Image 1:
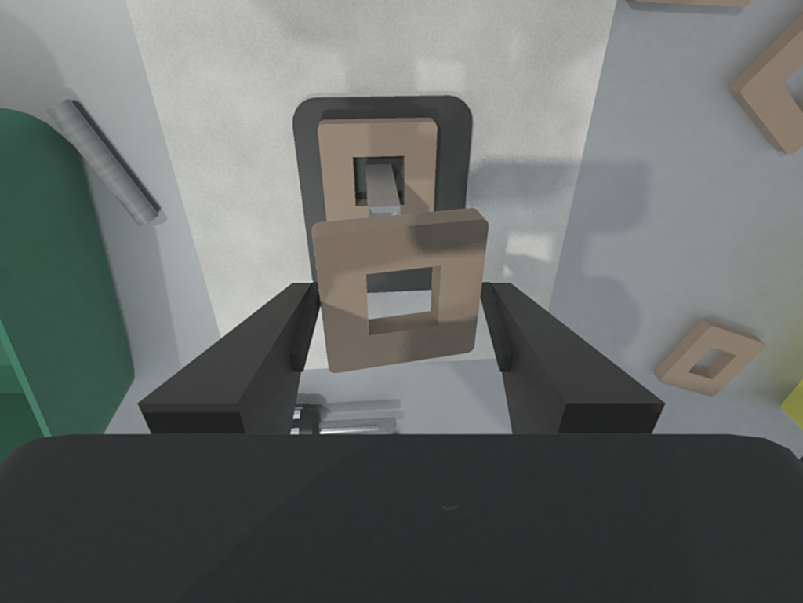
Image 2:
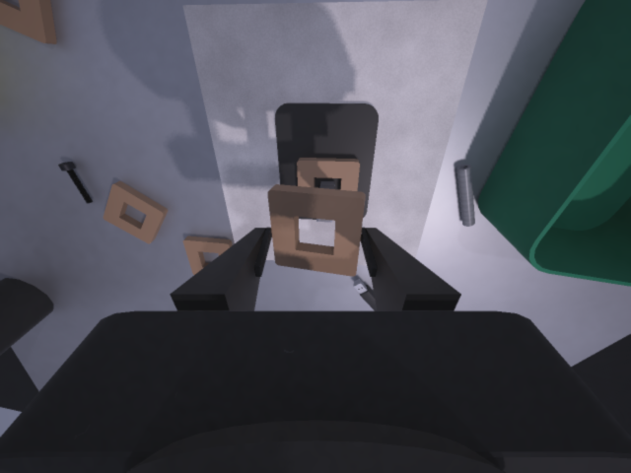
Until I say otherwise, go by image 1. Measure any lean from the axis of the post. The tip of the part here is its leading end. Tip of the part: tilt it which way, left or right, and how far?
8° to the right
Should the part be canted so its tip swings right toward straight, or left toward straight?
Right
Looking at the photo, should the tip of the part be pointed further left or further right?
It should be pointed further right.
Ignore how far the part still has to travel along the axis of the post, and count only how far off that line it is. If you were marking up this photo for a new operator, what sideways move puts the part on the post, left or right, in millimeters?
Left, 1.1 mm
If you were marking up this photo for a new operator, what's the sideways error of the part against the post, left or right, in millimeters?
Right, 1.1 mm
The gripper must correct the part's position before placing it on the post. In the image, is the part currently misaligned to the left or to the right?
To the right
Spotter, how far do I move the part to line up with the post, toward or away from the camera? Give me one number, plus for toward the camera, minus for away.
+7.5 mm
